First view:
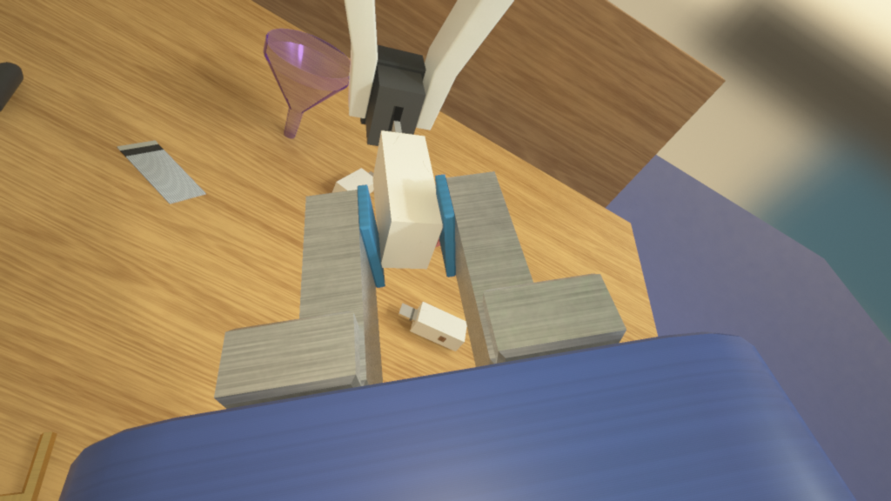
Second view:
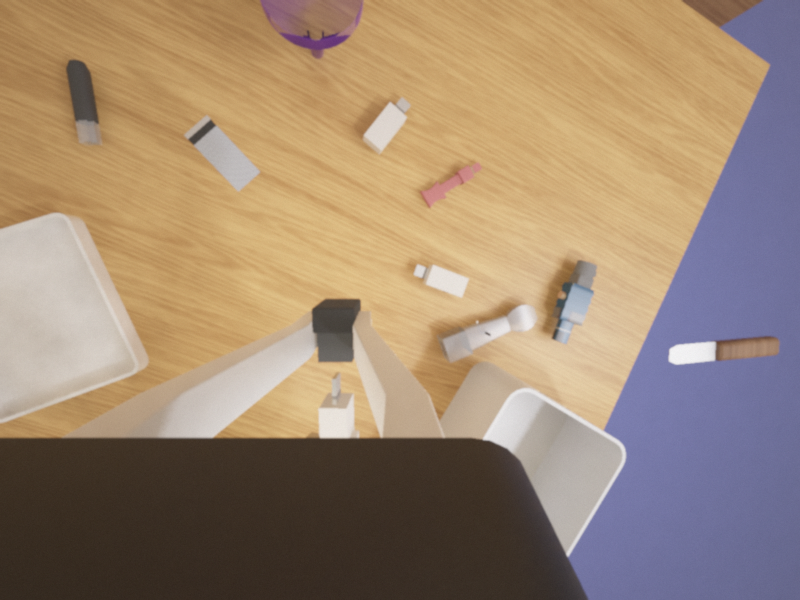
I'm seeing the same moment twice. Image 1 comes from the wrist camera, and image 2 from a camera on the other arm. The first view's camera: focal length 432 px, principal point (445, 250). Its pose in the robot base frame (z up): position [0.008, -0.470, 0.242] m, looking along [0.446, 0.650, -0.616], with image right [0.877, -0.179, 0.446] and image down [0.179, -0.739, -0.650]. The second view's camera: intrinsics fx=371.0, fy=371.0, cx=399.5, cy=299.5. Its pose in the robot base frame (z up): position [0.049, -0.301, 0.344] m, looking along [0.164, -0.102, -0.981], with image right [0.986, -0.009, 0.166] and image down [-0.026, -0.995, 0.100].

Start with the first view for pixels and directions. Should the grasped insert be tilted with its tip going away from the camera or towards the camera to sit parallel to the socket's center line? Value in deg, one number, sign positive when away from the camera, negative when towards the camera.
0
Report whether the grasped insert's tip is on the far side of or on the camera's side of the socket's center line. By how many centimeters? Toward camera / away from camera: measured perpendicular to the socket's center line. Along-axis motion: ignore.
camera's side, 0.20 cm
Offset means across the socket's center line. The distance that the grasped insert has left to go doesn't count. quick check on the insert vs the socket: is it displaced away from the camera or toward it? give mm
toward the camera, 2.0 mm
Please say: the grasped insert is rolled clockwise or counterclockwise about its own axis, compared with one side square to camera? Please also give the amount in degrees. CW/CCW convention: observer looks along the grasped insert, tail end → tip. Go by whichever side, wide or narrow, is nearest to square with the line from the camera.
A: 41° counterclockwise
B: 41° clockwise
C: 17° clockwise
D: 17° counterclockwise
C
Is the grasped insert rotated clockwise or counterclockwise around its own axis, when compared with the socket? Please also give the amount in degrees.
counterclockwise, 3°
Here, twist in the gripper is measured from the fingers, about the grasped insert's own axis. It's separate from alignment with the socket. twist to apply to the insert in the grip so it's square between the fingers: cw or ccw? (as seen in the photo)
ccw
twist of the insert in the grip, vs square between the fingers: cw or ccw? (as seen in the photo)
cw
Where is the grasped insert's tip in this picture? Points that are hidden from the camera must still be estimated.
(394, 133)
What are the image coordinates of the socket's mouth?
(395, 120)
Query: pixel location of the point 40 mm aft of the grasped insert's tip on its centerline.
(408, 228)
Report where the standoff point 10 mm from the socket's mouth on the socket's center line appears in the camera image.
(397, 139)
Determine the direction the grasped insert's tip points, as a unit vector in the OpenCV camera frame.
[-0.16, -0.77, 0.62]
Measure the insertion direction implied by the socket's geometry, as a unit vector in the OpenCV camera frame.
[-0.15, -0.77, 0.62]
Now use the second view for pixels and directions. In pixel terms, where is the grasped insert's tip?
(336, 375)
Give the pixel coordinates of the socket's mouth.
(339, 354)
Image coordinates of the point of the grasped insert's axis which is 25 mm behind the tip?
(337, 426)
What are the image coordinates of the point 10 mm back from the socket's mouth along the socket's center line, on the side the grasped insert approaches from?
(339, 375)
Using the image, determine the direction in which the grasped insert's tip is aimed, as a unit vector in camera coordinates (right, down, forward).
[0.00, -0.99, -0.15]
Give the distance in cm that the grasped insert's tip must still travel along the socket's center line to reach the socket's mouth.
0.95 cm
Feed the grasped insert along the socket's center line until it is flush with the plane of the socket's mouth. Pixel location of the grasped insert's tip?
(335, 355)
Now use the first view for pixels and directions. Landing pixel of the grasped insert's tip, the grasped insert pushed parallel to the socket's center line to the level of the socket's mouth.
(391, 115)
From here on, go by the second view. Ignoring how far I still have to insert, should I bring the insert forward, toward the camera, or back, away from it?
I should bring it back.
